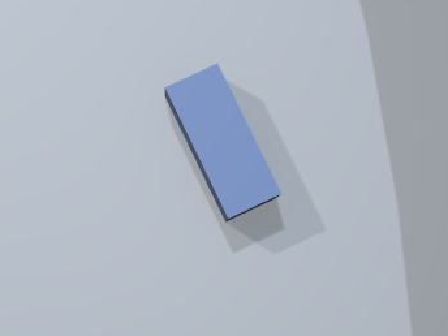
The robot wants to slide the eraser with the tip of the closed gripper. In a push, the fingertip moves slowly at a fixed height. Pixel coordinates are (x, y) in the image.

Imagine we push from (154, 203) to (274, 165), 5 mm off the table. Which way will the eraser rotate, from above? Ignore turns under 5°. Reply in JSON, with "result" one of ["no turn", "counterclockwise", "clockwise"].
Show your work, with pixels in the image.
In the image, it goes mostly right.
The center of mass is at (221, 143).
The push's line passes below the center of mass.
Pushing right, below the center of mass, turns it counterclockwise.
Answer: {"result": "counterclockwise"}
